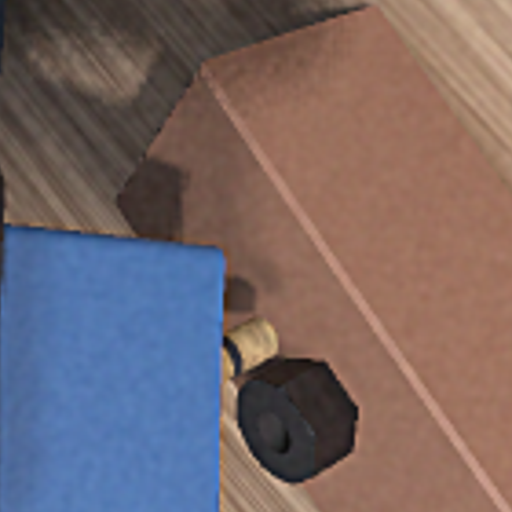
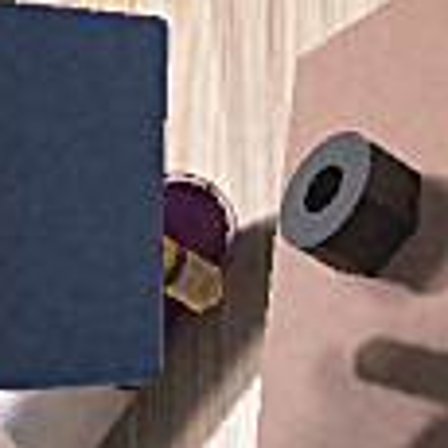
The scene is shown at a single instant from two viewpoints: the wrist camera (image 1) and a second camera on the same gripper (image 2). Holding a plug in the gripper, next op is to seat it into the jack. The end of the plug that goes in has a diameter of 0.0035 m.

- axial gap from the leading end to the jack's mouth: 1.7 mm
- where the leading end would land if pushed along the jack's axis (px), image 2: [229, 301]
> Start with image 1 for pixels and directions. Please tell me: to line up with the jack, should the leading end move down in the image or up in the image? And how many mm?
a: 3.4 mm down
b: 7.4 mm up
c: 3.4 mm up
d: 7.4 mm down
d
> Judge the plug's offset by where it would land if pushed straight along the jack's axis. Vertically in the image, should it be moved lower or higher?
Lower
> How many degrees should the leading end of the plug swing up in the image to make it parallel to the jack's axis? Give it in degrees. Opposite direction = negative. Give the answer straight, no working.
-0.5
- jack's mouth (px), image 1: [274, 432]
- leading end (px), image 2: [212, 292]
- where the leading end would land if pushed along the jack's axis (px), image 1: [283, 325]
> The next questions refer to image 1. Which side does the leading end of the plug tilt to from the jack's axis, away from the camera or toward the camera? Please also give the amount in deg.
toward, 3.0°
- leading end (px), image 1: [268, 333]
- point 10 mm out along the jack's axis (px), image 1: [187, 484]
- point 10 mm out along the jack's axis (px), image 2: [222, 124]
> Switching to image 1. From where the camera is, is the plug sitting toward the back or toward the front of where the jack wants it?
front
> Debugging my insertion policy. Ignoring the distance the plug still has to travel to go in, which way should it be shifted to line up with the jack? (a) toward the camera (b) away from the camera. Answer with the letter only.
b
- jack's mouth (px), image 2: [323, 189]
